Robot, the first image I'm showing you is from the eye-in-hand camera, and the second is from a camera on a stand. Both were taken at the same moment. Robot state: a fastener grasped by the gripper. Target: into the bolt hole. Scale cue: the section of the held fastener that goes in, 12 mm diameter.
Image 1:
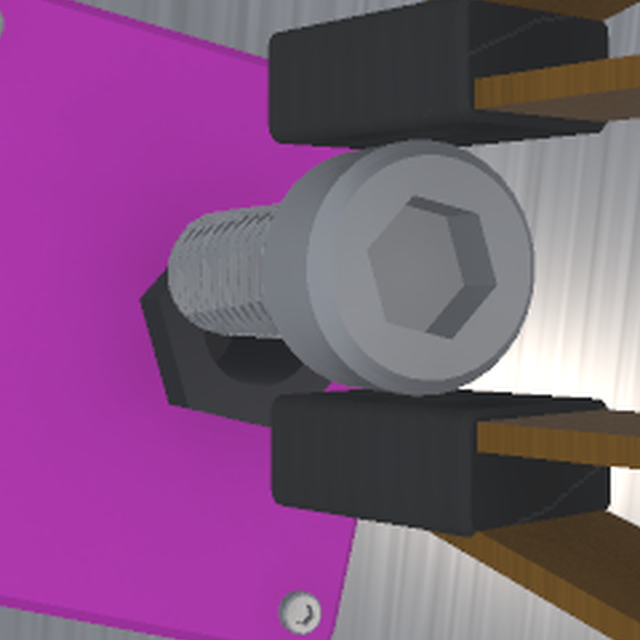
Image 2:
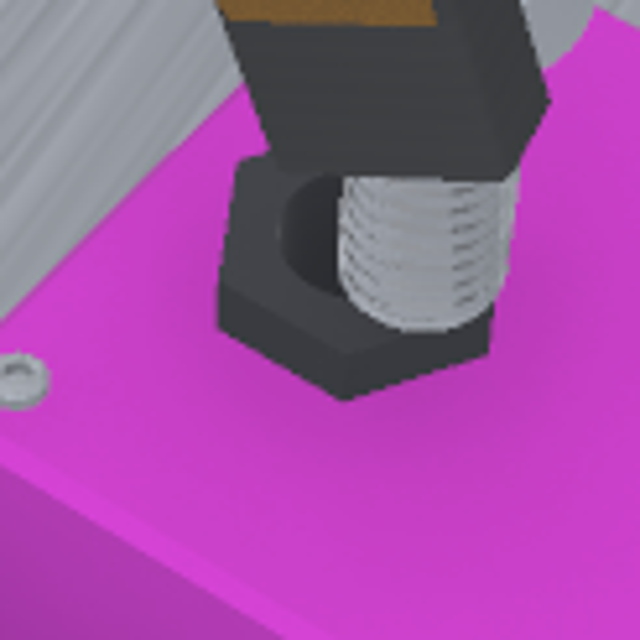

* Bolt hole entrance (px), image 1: (260, 325)
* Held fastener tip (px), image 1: (221, 273)
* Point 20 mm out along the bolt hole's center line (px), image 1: (364, 331)
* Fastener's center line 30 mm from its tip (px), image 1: (390, 268)
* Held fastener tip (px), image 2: (421, 270)
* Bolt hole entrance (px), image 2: (363, 233)
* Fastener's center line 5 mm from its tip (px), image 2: (426, 222)
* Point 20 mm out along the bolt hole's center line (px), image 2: (381, 32)
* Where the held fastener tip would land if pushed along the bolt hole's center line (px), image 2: (417, 311)
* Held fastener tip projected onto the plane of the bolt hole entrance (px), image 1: (203, 273)
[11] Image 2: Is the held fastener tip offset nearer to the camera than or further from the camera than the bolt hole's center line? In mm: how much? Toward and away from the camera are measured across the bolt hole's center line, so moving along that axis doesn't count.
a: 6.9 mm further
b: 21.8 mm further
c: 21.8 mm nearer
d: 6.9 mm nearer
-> d
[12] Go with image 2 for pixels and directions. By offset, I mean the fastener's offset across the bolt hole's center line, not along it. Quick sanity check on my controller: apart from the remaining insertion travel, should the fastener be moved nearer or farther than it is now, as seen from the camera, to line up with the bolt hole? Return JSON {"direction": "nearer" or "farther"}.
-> {"direction": "farther"}
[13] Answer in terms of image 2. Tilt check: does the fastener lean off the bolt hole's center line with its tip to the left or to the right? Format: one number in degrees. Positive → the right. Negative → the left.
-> 0
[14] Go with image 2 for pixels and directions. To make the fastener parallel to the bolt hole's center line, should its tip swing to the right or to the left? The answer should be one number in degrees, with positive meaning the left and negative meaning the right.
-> 0
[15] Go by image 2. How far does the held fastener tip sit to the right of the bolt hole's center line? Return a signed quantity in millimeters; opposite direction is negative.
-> 4.3
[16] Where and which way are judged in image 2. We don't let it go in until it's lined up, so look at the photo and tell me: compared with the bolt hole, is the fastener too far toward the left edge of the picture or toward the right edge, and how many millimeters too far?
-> Toward the right edge, 4.3 mm
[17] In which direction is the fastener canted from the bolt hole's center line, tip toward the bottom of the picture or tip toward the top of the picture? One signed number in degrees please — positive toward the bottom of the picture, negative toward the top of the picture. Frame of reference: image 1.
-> 0
